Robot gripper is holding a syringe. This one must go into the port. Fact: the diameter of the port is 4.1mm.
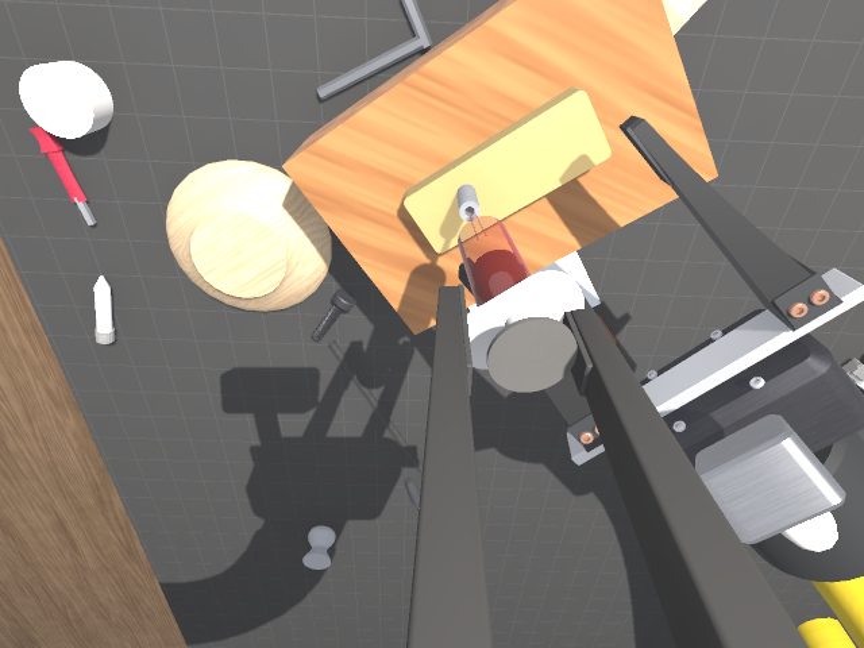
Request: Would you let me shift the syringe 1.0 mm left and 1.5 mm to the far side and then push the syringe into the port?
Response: Not yet. That move goes the wrong way. Tilt the syringe's tail end 4 degrees left, pivoting on its tip. Shift the syringe 1.0 mm left and 1.5 mm to the near side. Then guide it straight in.
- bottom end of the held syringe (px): (473, 217)
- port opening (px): (469, 211)
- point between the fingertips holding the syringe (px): (507, 297)
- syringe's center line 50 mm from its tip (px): (497, 275)
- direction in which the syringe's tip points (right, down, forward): [-0.08, -0.53, 0.84]
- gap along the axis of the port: 3.0 mm
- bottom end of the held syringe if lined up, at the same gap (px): (470, 214)
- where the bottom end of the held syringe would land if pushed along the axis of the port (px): (472, 214)
